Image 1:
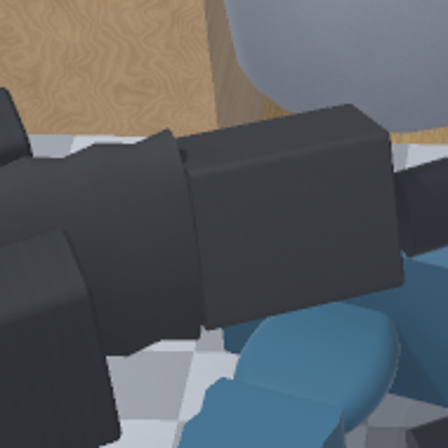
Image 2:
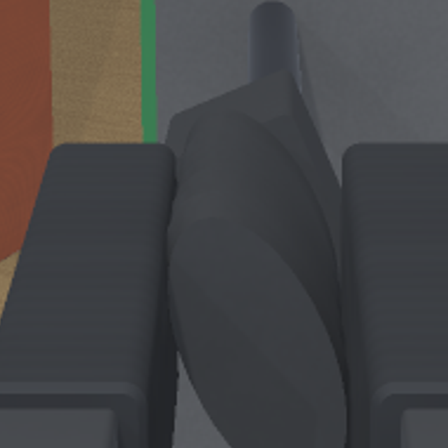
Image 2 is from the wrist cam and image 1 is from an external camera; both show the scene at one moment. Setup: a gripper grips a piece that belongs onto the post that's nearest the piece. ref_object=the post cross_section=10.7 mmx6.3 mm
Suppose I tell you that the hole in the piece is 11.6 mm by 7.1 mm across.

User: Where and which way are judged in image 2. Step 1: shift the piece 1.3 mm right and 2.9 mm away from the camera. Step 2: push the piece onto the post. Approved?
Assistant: Not yet. Swing the piece's rear end 5° away from the camera, pivoting on its leading end. Roll it 23° clockwise, as seen from its rear end. Then make that move, and guide it straight on.

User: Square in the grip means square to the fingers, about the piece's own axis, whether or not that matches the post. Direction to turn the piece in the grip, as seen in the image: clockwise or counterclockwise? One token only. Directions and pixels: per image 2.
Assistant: clockwise

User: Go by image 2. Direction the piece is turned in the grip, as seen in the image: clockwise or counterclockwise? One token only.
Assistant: counterclockwise
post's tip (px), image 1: [401, 215]
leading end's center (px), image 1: [378, 193]
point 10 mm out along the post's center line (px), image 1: [313, 242]
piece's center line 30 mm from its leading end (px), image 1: [102, 252]
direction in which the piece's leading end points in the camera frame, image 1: [0.90, -0.17, 0.40]
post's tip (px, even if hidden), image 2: [276, 192]
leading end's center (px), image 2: [262, 171]
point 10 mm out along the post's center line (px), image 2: [277, 227]
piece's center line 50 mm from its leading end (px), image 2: [258, 333]
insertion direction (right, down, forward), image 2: [0.00, -0.23, 0.97]
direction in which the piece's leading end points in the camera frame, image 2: [0.01, -0.14, 0.99]
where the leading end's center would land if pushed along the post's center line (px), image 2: [262, 164]
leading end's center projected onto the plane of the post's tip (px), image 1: [395, 188]
